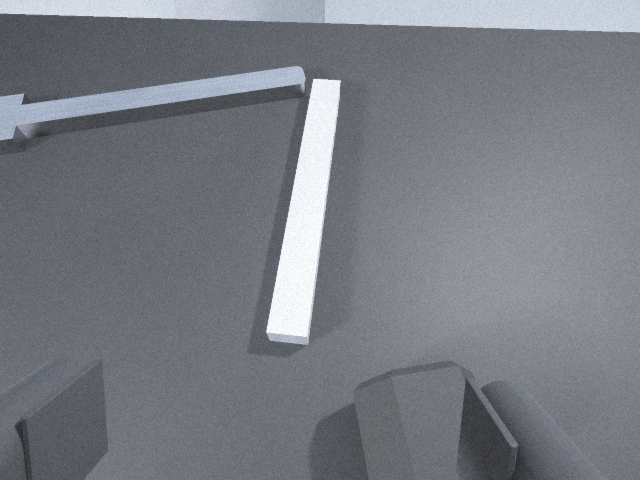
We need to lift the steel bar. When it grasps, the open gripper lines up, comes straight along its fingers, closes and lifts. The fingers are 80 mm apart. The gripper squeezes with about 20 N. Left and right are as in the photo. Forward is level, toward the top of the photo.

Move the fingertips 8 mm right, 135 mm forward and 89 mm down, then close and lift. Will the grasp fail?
No.
